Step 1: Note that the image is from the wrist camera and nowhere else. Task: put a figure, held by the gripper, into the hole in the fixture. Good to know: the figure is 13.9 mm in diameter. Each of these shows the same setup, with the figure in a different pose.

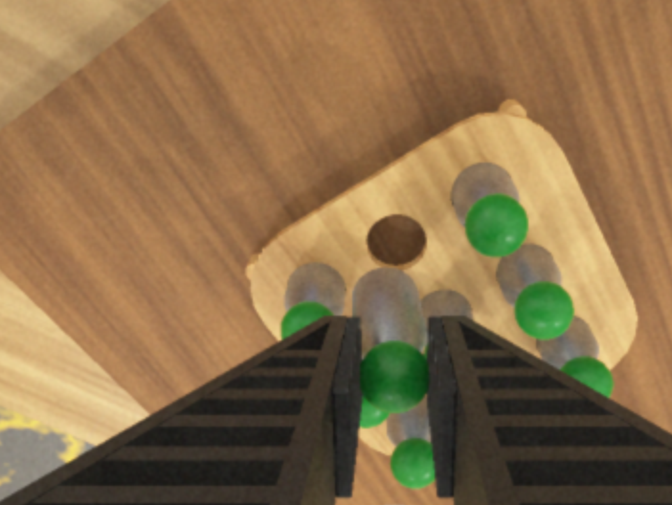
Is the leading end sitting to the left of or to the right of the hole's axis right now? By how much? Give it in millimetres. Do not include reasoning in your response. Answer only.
3.0 mm left
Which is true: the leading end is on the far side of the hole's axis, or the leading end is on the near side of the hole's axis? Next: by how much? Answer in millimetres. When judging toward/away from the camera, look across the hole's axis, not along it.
3.6 mm to the far side
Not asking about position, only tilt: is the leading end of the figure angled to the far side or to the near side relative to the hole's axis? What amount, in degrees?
2° to the near side
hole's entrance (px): x=396, y=243
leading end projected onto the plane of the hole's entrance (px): x=384, y=258

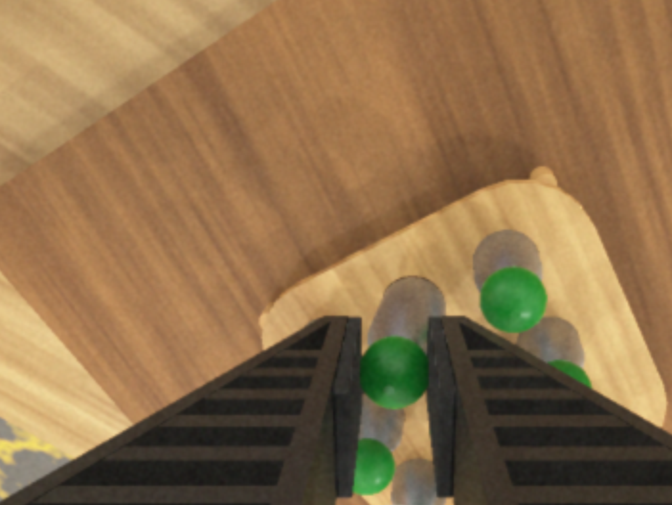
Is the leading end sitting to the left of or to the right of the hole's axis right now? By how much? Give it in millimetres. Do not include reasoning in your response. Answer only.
0.2 mm right
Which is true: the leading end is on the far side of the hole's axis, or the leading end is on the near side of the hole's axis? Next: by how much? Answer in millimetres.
2.8 mm to the near side
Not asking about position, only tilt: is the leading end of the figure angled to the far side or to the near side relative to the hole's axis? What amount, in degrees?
2° to the far side
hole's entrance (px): x=413, y=304
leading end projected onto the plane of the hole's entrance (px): x=415, y=293

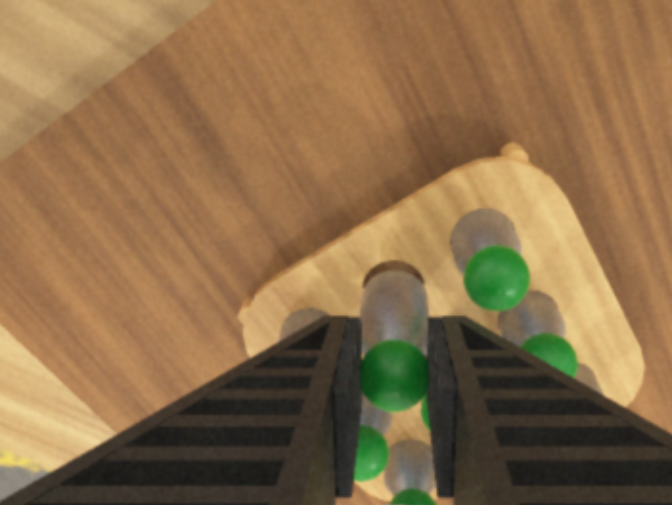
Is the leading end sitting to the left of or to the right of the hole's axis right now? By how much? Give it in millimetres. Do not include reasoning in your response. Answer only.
0.1 mm right
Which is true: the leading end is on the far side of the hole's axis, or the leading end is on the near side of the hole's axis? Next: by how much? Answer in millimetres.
2.0 mm to the near side
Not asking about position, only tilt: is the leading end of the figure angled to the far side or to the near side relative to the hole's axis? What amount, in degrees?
0°
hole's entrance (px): x=393, y=289
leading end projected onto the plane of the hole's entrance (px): x=394, y=281

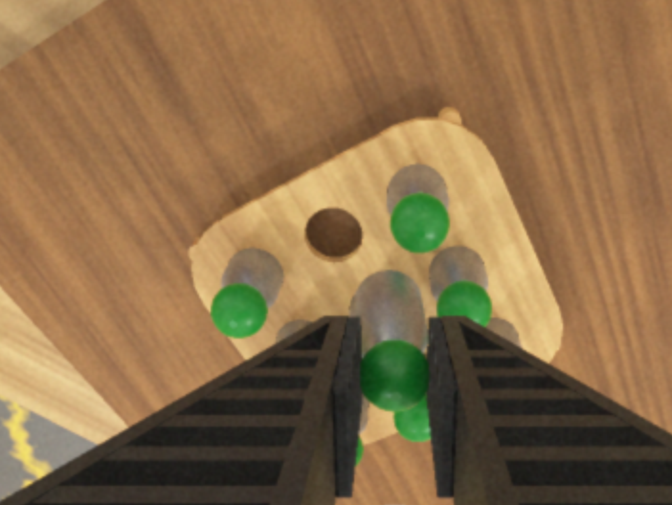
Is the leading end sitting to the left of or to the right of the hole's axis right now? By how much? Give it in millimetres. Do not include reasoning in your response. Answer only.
13.8 mm right
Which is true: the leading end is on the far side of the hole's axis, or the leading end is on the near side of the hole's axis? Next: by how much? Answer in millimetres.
2.2 mm to the far side
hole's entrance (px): x=333, y=235
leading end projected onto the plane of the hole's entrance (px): x=389, y=250

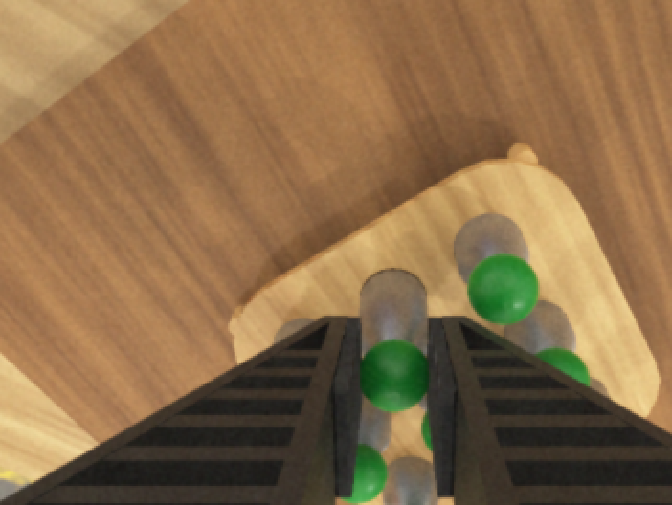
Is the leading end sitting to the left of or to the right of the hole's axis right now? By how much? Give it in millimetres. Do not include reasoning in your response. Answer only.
0.0 mm
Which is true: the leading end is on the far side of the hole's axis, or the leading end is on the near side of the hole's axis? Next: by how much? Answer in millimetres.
0.1 mm to the far side
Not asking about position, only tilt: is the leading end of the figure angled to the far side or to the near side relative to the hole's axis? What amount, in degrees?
0°
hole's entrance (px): x=393, y=298
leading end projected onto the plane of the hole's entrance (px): x=393, y=299
